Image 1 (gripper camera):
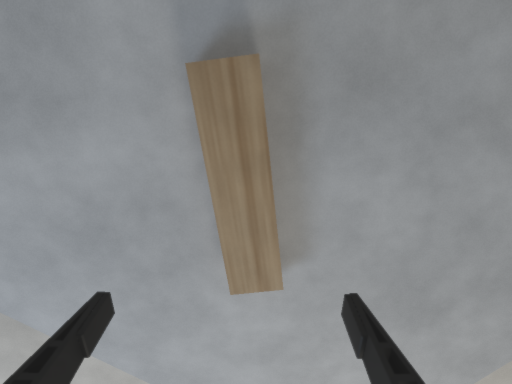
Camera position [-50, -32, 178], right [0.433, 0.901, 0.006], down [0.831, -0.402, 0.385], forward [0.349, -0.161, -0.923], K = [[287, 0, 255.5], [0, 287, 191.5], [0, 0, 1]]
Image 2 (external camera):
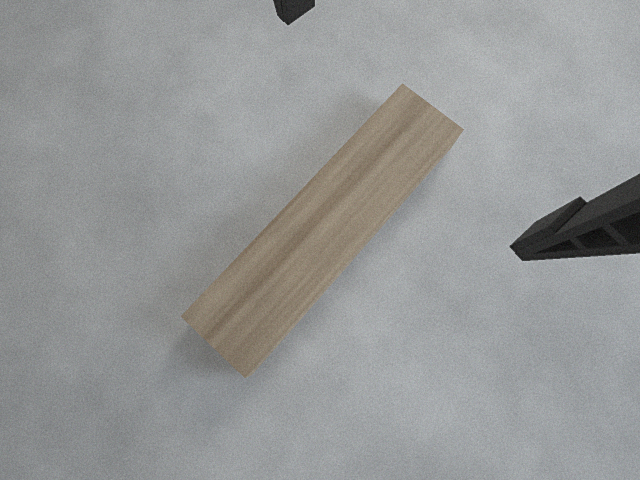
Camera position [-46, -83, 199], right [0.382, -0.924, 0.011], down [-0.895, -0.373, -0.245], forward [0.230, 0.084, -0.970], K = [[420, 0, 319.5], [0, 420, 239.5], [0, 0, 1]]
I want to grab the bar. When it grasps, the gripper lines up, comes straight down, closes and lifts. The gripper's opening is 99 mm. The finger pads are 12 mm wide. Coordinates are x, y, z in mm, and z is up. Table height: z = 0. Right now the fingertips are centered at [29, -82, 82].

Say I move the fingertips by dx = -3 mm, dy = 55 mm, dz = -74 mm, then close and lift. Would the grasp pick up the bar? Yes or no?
No
